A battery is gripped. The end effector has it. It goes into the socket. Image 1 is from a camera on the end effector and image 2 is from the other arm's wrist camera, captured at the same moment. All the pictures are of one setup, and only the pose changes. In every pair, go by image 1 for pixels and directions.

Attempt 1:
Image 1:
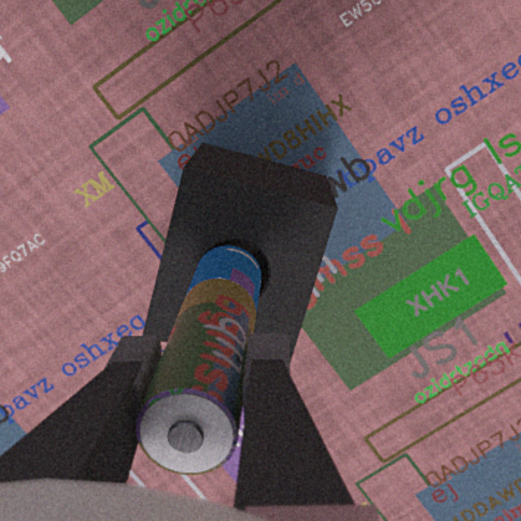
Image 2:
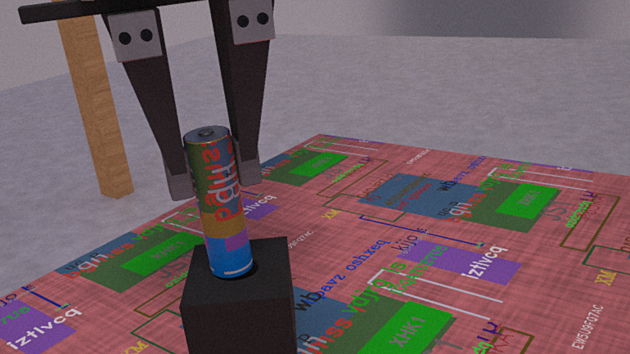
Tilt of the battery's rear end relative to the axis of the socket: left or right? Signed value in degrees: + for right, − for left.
-1
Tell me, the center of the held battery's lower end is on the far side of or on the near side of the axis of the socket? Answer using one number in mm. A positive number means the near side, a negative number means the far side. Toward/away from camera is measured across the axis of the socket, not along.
-0.5
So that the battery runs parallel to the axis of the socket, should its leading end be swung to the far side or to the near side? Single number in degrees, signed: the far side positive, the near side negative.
4
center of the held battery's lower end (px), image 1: [228, 275]
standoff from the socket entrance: 1.8 mm

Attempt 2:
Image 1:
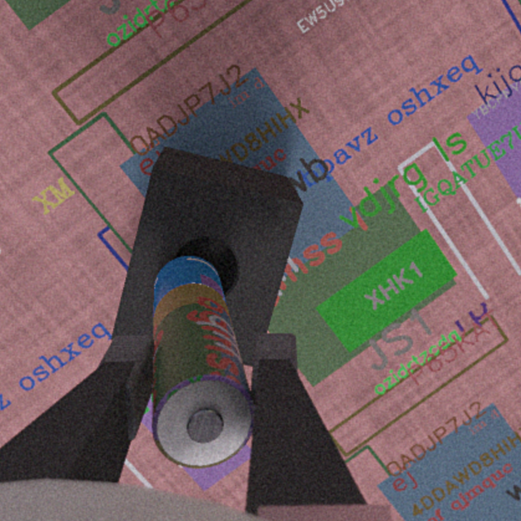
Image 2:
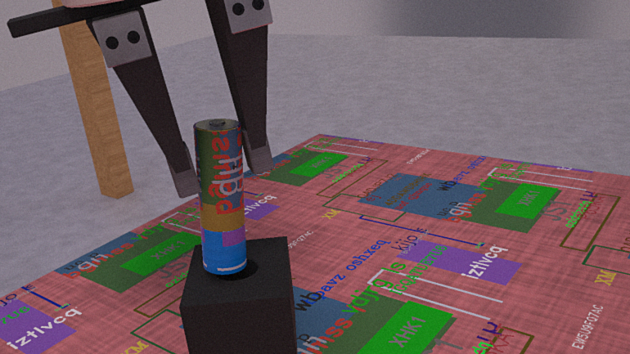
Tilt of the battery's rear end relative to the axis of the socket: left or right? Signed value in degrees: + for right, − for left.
6
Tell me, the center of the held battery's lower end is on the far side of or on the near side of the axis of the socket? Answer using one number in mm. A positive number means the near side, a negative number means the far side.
-3.8
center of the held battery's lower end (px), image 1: [187, 286]
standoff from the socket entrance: 5.3 mm

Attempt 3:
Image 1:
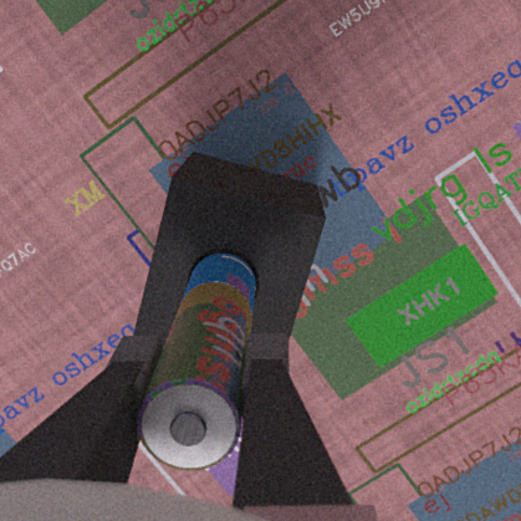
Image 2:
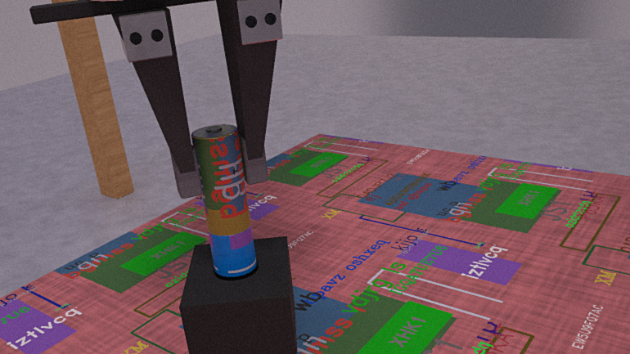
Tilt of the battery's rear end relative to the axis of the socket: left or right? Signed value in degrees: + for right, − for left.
0
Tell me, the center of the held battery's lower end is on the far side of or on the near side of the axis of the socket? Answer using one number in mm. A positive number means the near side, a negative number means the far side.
0.0
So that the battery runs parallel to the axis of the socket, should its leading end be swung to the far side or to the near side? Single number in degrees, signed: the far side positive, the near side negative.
0
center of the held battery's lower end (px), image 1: [223, 283]
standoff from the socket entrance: 1.1 mm

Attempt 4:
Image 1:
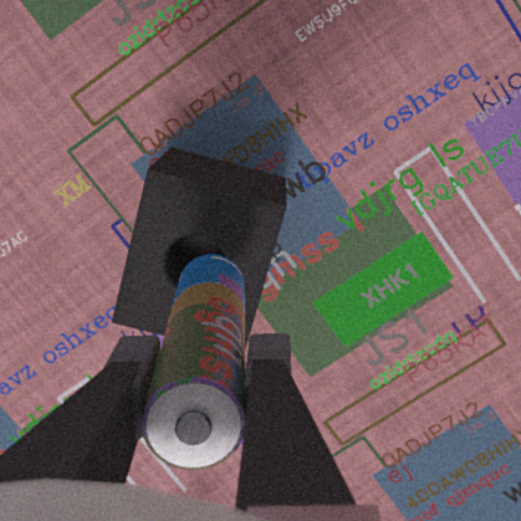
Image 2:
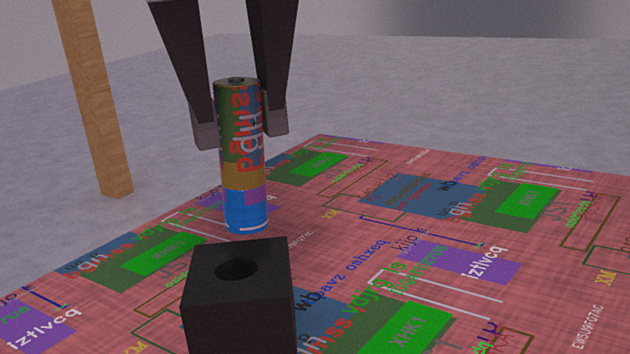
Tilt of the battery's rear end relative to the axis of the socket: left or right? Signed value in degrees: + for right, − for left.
3
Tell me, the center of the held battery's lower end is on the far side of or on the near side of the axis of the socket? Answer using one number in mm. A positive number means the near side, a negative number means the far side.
4.2
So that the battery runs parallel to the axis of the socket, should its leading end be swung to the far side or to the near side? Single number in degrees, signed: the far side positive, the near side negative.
-2
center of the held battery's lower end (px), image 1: [212, 284]
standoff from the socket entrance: 21.0 mm

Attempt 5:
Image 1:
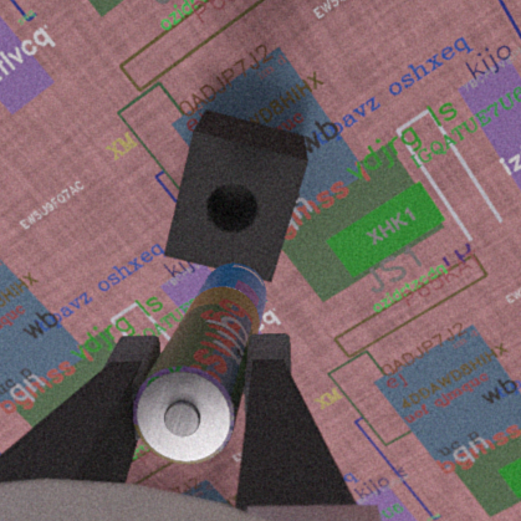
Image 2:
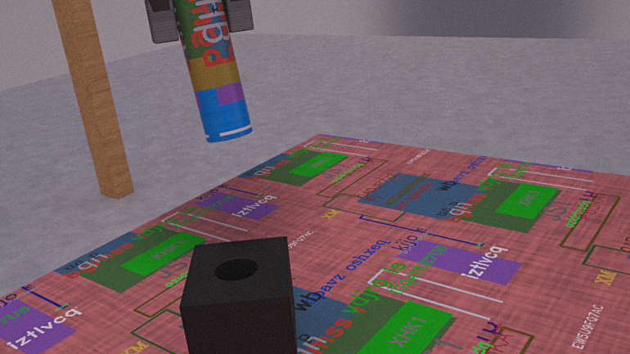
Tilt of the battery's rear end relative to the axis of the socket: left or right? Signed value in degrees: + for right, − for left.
-6
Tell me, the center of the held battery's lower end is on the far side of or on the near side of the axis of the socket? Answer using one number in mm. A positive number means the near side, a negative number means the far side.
-1.5
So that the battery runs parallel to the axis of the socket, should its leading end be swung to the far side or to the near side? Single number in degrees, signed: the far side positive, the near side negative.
-9
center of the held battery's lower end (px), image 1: [234, 294]
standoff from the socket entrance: 68.0 mm

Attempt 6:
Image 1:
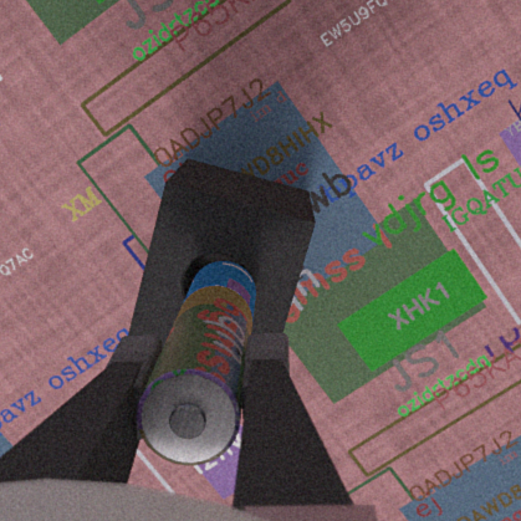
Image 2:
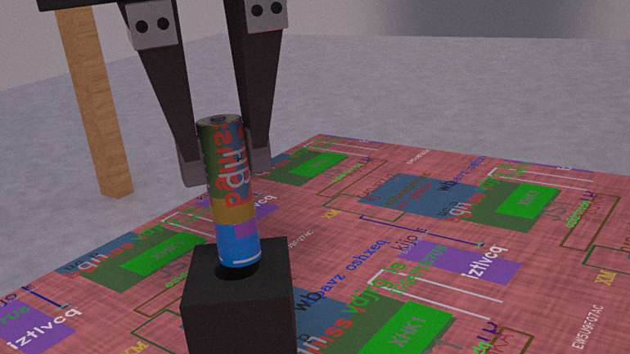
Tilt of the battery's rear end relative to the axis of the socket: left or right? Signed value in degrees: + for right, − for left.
-1
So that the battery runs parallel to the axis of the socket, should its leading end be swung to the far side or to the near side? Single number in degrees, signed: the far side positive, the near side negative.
-3
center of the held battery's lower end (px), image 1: [223, 292]
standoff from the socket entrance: 5.2 mm
